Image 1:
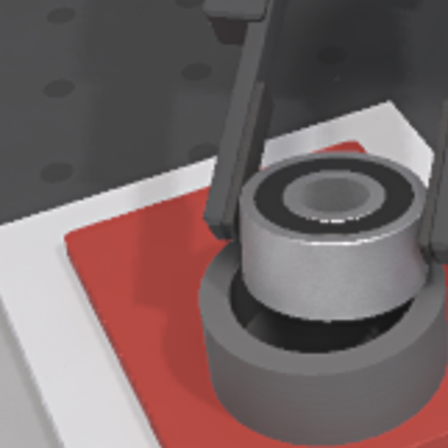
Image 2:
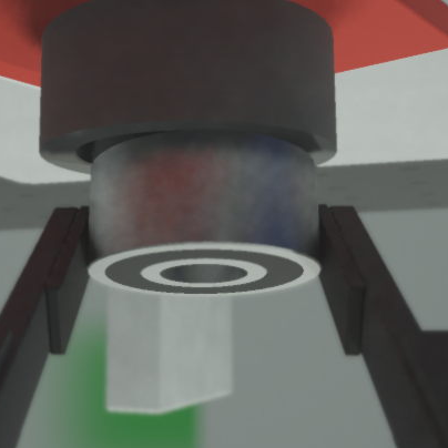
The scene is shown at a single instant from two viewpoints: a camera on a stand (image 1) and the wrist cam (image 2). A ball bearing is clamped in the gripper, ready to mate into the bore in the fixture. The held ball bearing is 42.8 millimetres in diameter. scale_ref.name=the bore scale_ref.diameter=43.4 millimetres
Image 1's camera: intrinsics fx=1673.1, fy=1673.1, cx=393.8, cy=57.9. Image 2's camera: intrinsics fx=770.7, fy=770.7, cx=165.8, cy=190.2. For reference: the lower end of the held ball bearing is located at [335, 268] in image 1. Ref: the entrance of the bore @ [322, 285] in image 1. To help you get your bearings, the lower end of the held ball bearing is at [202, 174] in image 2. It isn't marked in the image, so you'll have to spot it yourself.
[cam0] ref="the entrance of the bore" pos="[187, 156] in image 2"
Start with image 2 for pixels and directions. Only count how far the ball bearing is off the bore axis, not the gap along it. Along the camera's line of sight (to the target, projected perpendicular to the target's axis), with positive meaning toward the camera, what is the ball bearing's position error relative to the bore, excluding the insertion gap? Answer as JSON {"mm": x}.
{"mm": 2}
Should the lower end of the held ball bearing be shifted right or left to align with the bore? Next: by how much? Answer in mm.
left, 3 mm
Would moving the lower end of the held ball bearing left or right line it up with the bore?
left
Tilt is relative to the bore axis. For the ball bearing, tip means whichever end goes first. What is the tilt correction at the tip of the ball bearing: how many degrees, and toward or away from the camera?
9.9° toward the camera
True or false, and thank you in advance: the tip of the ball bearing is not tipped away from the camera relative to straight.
False
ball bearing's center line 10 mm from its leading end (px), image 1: [334, 231]
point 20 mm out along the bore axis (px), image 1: [315, 219]
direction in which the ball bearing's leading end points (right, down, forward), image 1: [0.00, 0.91, 0.42]
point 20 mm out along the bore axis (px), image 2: [187, 259]
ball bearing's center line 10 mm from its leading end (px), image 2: [202, 224]
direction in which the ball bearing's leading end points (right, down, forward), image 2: [0.00, -0.95, 0.33]
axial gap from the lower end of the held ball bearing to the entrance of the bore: 4 mm
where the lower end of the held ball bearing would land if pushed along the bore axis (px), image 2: [202, 154]
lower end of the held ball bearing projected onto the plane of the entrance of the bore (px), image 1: [336, 281]
